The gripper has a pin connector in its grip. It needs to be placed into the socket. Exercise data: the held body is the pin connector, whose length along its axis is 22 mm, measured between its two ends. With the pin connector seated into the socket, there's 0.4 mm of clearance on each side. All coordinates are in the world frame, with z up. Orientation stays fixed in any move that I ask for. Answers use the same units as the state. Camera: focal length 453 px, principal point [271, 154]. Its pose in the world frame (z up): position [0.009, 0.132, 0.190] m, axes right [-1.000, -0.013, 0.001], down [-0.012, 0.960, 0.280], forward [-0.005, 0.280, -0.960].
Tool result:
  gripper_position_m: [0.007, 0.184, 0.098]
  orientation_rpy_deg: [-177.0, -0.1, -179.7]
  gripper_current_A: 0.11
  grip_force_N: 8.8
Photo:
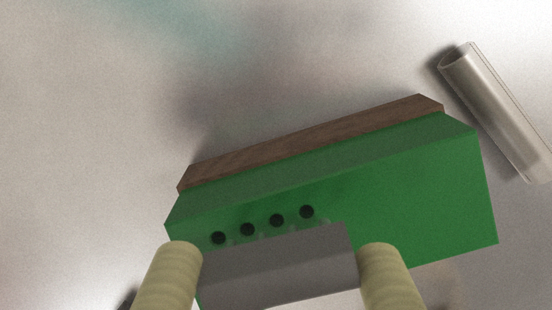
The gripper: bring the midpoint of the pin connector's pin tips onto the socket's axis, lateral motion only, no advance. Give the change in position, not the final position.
[0.004, 0.000, 0.000]

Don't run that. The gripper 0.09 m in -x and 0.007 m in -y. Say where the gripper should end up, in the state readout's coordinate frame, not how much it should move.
[-0.083, 0.177, 0.098]
